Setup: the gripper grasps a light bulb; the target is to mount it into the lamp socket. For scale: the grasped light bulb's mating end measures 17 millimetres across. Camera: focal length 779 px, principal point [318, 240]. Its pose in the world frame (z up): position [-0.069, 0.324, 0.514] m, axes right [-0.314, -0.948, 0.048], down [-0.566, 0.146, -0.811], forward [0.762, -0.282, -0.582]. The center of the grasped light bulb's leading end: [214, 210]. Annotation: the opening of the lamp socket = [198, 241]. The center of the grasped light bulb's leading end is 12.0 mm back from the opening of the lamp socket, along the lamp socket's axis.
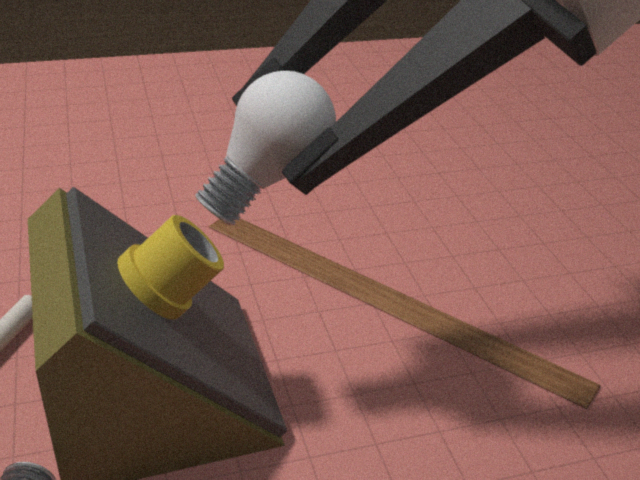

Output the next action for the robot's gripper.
Swing the light bulb's rear end 8° toward the bottom of the picture and 6° to the near side, pivoting on its leading end. Shift the light bulb 4.0 mm toward the bottom of the picture and 2.8 mm to the far side. Then push it straight in.
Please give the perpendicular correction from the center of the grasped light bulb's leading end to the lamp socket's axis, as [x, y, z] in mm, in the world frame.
[0.2, -3.3, -3.6]
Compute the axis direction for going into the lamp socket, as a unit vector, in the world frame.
[0.00, 0.74, -0.67]
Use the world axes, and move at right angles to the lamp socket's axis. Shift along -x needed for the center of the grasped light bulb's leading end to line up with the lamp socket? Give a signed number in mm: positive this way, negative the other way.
-0.2
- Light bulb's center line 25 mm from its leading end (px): [262, 151]
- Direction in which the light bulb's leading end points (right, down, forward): [-0.64, 0.77, 0.09]
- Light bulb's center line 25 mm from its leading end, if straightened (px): [269, 159]
